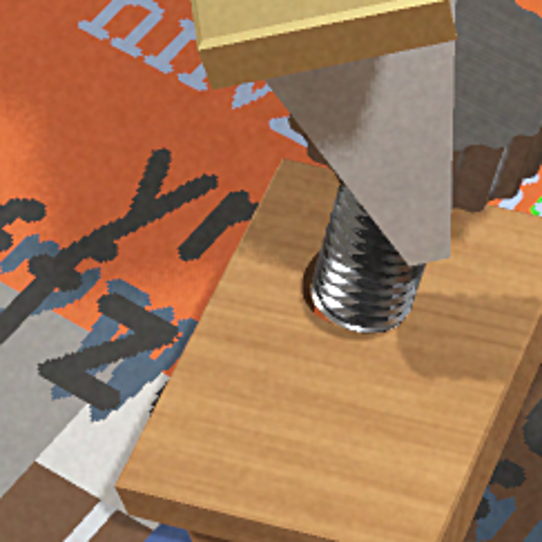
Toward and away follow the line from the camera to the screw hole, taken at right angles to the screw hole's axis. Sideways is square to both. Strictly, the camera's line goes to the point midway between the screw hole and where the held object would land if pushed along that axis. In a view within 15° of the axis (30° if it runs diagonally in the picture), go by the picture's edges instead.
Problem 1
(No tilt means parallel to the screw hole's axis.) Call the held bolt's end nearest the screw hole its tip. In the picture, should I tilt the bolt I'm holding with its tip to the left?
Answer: No
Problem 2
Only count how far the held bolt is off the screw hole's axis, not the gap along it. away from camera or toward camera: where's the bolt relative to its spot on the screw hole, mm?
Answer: toward camera, 6.7 mm
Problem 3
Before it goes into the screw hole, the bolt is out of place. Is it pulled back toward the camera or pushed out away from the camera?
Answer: Pulled back
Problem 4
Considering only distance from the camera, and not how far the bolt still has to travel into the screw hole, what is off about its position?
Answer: It is too close to the camera
